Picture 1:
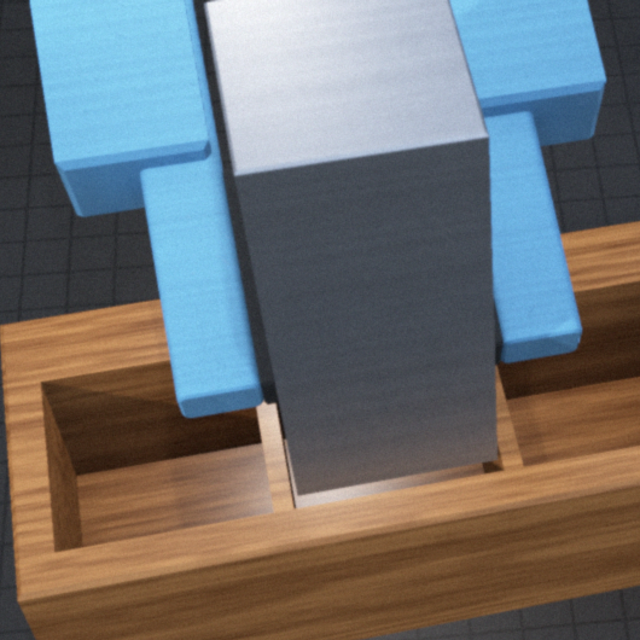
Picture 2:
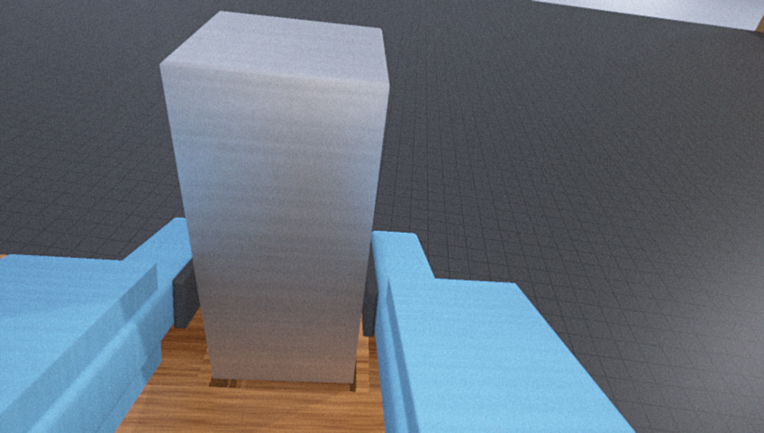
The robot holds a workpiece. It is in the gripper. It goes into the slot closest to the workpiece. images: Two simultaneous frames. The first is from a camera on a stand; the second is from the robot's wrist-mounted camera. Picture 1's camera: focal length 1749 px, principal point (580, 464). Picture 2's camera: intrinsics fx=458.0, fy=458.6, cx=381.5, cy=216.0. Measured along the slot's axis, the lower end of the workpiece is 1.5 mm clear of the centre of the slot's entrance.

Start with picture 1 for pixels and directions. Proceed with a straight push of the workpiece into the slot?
Yes. It's lined up and straight, so guide it straight in.
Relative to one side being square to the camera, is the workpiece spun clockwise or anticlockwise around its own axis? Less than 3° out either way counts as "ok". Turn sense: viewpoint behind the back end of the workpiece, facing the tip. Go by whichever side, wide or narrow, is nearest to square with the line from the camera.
Anticlockwise
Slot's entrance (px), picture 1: (382, 405)
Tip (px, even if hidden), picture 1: (381, 399)
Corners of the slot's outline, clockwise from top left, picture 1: (265, 343), (463, 310), (504, 470), (294, 508)
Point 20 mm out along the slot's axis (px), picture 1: (372, 325)
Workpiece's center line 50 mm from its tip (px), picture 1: (355, 176)
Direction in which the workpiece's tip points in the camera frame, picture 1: [-0.02, 0.57, 0.82]
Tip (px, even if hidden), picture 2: (292, 328)
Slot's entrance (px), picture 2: (292, 332)
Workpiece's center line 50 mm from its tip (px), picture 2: (291, 149)
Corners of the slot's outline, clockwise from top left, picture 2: (240, 283), (357, 289), (356, 391), (208, 386)
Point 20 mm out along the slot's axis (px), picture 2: (292, 273)
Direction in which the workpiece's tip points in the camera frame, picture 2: [-0.11, 0.81, 0.58]
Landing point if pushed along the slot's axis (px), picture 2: (292, 332)
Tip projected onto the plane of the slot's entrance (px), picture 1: (382, 405)
